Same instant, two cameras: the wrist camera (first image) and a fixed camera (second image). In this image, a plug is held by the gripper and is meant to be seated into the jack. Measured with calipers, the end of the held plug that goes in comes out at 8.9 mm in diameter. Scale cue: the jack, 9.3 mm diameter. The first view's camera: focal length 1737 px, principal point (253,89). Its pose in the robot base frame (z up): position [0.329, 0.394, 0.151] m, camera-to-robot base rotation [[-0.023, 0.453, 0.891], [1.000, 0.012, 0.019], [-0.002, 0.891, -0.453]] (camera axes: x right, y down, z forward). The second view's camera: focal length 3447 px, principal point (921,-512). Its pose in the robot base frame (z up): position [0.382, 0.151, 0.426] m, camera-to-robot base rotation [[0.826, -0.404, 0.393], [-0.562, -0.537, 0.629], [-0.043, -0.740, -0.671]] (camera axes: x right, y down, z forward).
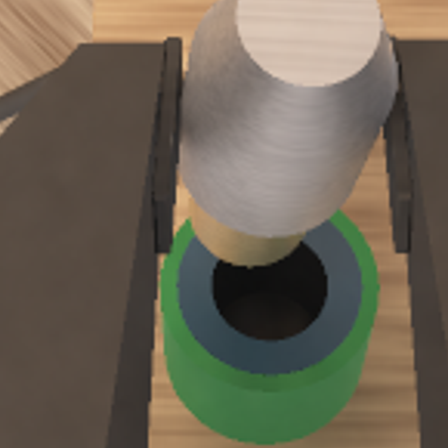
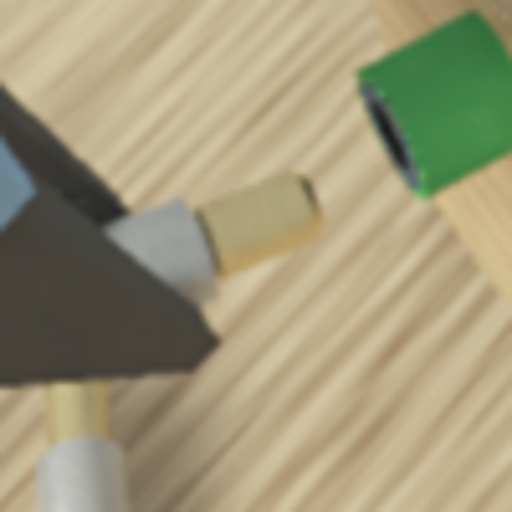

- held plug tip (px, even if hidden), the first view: (247,213)
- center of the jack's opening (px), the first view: (269,285)
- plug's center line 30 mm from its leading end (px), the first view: (299,50)
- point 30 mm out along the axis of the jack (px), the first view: (284,119)
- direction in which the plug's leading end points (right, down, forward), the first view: [-0.10, 0.38, 0.92]
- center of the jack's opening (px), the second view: (390,135)
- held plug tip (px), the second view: (313,200)
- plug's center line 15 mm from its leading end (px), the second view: (190,251)
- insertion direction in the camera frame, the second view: [0.83, -0.40, 0.39]
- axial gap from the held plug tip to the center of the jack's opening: 11.2 mm
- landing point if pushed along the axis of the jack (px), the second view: (400,153)
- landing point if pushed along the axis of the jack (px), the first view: (244,268)
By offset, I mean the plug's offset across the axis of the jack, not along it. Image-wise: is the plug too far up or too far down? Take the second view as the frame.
Too far down
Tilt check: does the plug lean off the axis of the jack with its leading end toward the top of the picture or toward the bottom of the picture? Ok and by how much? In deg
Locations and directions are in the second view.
down, 6°
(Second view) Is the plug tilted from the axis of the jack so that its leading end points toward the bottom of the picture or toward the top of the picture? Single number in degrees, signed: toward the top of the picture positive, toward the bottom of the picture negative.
-6
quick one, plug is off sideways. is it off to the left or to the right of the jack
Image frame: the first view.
to the left
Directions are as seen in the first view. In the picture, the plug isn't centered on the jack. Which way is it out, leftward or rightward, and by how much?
Leftward, 2.1 mm
